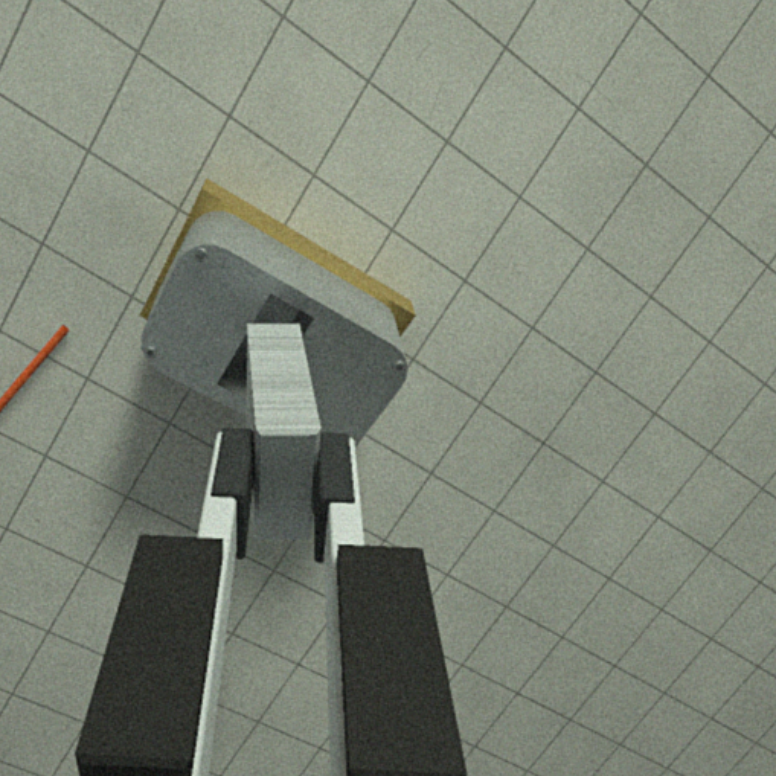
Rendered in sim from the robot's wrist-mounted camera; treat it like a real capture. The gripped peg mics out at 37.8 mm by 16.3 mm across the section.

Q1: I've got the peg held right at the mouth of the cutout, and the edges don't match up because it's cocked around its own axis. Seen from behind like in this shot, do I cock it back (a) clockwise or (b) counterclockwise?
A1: a

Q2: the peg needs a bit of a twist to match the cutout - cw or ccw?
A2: cw

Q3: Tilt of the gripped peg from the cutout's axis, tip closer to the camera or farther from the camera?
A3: closer

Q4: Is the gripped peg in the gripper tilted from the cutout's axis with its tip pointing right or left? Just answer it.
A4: left

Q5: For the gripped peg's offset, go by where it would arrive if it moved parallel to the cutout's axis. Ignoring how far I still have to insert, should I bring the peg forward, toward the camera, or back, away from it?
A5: I should bring it forward.

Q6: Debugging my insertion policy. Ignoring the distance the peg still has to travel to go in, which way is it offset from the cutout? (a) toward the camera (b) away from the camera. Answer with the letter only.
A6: b

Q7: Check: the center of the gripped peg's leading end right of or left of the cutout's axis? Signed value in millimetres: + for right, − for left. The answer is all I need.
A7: 2.9

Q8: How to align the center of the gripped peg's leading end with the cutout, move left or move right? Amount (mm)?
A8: 2.9 mm left
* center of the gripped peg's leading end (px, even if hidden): (271, 375)
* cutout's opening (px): (263, 352)
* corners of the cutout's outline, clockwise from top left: (270, 293), (314, 318), (257, 405), (216, 384)
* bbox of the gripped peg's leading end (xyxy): [249, 325, 294, 420]
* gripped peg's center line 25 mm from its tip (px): (276, 416)
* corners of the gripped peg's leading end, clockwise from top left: (250, 325), (294, 325), (289, 420), (249, 420)
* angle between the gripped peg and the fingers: 7°
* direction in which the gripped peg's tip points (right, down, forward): [-0.06, -0.63, 0.78]
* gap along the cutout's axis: 10.4 mm
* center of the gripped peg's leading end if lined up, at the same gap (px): (262, 366)
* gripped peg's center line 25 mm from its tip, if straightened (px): (269, 413)
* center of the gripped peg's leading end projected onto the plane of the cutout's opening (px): (271, 361)
